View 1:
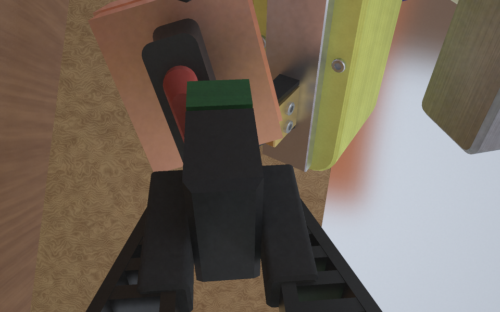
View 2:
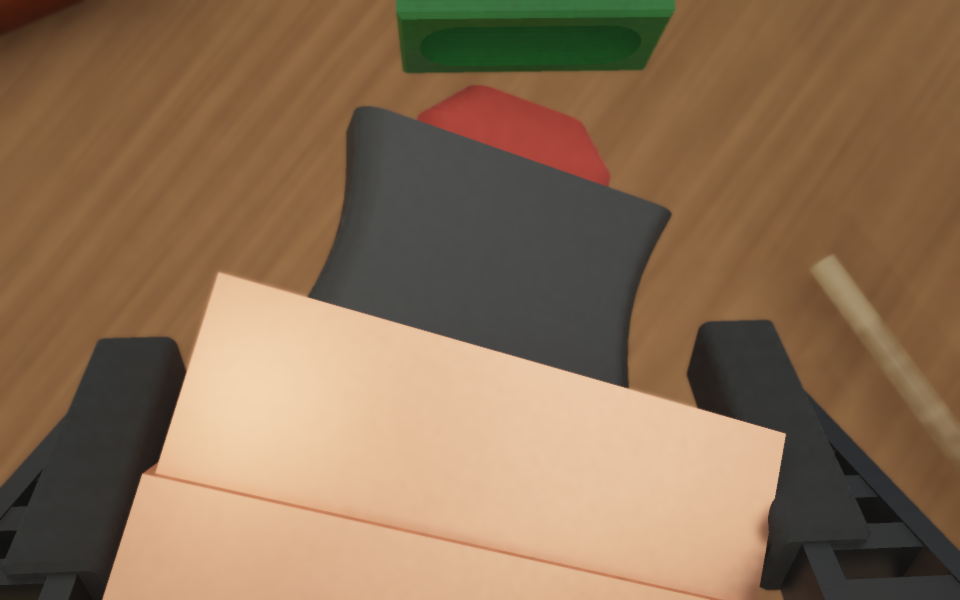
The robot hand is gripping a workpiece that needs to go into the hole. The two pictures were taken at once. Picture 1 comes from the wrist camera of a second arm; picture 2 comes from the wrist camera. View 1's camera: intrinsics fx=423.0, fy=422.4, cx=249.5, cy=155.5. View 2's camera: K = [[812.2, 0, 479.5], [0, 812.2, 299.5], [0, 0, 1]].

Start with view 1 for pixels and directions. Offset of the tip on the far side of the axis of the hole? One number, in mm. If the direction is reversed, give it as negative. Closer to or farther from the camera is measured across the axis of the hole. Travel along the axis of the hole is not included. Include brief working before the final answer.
View 1: tip at (189, 122), hole at (220, 131)
View 2: tip at (525, 110), hole at (530, 46)
Let g be the gap along the axis, d the offset away from view 1's camera, and s the offset to the right in view 1
s ≈ -5.6 mm
In view 1 it looks 2.0 mm out along the axis: 0.63 g - 0.78 d - 0.05 s = 2.0
In view 2 it looks 5.4 mm out along the axis: 0.88 g - 0.03 d - 0.47 s = 5.4
Solving: g = 3.2 mm, d = 0.3 mm
=> 0.3
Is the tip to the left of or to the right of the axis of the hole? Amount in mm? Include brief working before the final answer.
Tip at (189, 122), hole at (220, 131)
Gap along the axis ≈ 3.2 mm
Pushed straight in, it lands at (189, 133)
Its miss has a component of 31.3 px to the left
Scale that way ≈ 5.6 px/mm
Offset = 31.3 / 5.6 = 5.6 mm
=> 5.6 mm left
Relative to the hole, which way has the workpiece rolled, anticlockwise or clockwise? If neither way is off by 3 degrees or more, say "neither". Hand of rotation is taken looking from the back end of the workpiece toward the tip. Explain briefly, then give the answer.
Across its tip, its midline runs from (179, 125) to (200, 119)
Matched to the hole, that would run from (179, 123) to (200, 122)
So it's rolled about 14° clockwise
=> clockwise
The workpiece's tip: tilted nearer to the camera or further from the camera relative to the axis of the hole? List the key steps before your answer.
Tip at (189, 122)
50 mm back along its center line: (196, 58)
If it were straight, that would be at (193, 10)
The difference has a component of 45.1 px further from the camera
At about 3.32 px/mm, that's 45.1 / 3.32 = 13.6 mm
Its back end leans asin(13.6 / 50) = 16° that way, so its tip points nearer to the camera
=> nearer
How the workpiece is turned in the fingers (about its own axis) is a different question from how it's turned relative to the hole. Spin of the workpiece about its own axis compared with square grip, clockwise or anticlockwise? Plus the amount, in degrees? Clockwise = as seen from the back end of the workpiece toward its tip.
14 degrees clockwise
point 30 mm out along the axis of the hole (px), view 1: (216, 50)
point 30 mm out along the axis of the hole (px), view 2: (548, 402)
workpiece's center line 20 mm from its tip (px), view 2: (472, 321)
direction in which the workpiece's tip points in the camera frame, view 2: [0.24, -0.95, 0.18]
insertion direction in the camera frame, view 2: [-0.03, -0.98, 0.19]
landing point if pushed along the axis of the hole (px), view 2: (523, 77)
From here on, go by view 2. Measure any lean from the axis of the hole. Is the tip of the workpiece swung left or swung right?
It's swung right.
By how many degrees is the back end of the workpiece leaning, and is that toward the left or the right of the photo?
16°, toward the left.
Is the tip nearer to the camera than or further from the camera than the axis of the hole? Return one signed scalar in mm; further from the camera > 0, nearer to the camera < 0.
5.6
